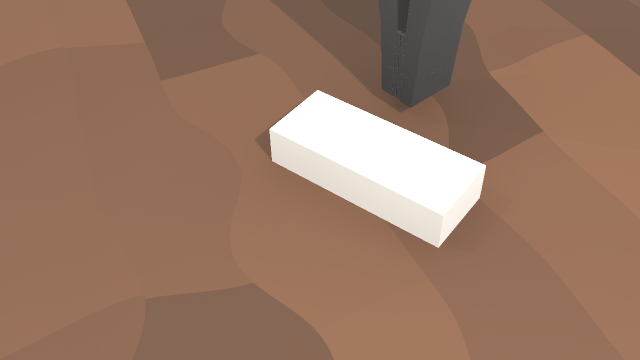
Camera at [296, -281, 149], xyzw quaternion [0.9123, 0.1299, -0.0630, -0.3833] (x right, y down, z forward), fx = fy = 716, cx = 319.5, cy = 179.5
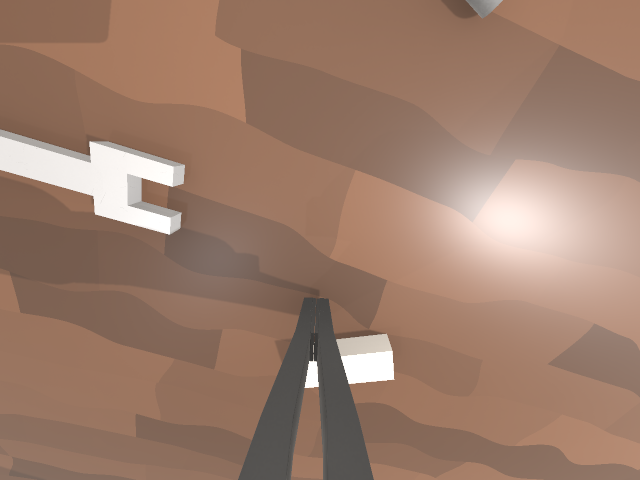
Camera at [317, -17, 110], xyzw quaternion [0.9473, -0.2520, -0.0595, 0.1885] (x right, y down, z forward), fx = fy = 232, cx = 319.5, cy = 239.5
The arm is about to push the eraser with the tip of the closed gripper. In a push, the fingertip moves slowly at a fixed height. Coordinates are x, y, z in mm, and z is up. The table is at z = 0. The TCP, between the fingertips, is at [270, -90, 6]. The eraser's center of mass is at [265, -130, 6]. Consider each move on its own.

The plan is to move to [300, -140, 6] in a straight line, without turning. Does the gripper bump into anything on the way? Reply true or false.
true

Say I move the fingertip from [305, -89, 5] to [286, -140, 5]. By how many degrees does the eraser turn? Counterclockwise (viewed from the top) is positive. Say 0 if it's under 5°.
-34

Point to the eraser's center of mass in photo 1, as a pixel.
[373, 163]

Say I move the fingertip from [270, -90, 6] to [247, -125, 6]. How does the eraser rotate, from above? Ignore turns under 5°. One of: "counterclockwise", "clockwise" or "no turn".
counterclockwise

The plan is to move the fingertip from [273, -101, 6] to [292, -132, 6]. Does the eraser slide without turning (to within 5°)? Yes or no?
No

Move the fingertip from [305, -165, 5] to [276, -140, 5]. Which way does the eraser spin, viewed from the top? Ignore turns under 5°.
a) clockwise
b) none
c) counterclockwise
b
